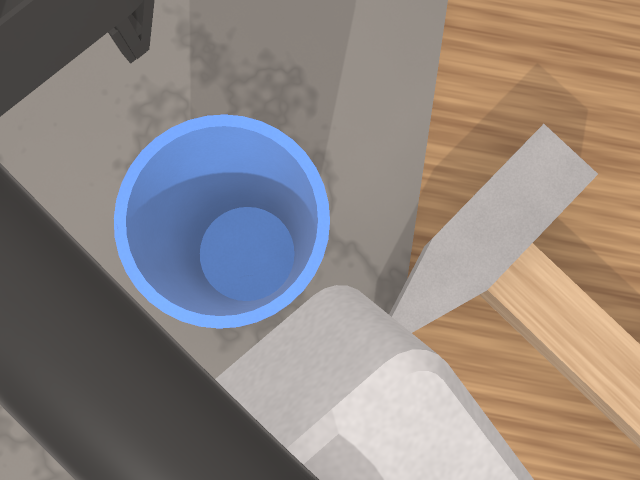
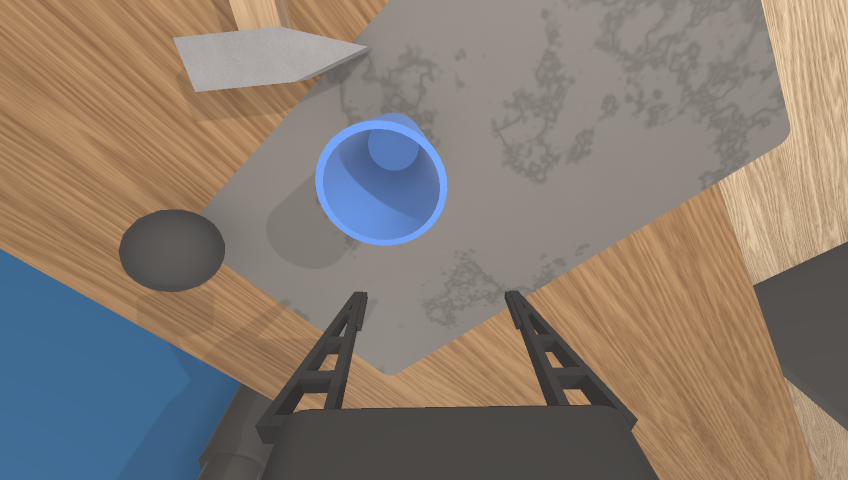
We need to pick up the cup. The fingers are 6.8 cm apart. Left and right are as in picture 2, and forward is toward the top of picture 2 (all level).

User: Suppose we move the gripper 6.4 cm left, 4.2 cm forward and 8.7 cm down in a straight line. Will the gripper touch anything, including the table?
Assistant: Yes.
